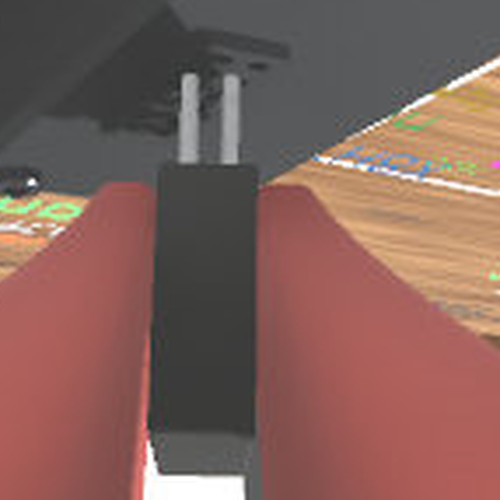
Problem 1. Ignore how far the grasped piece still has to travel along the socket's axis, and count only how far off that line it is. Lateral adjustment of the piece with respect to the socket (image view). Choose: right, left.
Left
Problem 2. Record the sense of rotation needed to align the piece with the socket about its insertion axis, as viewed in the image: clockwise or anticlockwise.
clockwise
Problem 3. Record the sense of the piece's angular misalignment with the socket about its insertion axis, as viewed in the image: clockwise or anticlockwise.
anticlockwise
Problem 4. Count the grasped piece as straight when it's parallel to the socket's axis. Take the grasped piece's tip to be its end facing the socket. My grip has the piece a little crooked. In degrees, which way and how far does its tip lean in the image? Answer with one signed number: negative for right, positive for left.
-4°
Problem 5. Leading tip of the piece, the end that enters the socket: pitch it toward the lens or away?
Toward the lens
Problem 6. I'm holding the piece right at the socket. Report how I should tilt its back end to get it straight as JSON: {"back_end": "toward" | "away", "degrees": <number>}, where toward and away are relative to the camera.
{"back_end": "away", "degrees": 4}
